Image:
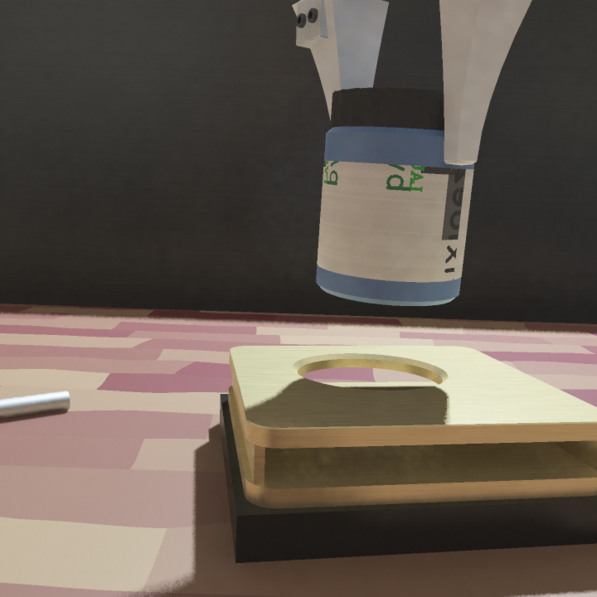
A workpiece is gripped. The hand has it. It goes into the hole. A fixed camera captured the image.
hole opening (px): (369, 369)
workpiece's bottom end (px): (386, 291)
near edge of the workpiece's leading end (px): (386, 304)
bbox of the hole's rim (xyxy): [297, 354, 442, 388]
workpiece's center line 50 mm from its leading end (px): (398, 154)
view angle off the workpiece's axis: 79°
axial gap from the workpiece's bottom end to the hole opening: 32 mm
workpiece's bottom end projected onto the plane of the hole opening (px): (382, 373)
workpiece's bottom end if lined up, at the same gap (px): (373, 288)
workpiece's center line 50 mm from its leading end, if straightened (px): (393, 155)
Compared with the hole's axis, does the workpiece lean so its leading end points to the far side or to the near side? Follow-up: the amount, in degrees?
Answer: far side, 5°
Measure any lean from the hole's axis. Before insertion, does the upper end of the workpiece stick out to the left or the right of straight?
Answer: right
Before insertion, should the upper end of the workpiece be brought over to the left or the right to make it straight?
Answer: left
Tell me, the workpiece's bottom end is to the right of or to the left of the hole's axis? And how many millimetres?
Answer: right, 5 mm
